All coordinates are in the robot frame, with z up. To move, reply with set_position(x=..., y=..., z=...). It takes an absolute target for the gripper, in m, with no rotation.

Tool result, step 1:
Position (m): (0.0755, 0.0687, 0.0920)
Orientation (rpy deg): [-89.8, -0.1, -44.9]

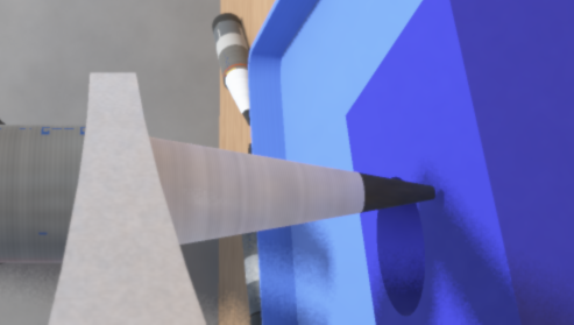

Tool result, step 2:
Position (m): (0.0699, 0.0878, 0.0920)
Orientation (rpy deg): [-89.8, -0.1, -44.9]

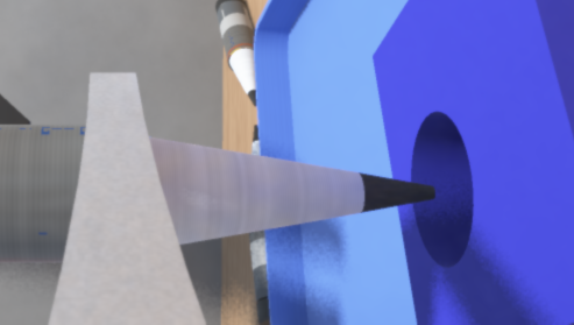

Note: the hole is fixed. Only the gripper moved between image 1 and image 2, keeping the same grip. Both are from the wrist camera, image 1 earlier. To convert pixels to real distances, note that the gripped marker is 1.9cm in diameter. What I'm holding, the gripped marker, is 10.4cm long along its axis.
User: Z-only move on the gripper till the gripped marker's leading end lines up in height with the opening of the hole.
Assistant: set_position(x=0.0699, y=0.0878, z=0.0906)
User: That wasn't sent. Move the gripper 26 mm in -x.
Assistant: set_position(x=0.0439, y=0.0878, z=0.0920)
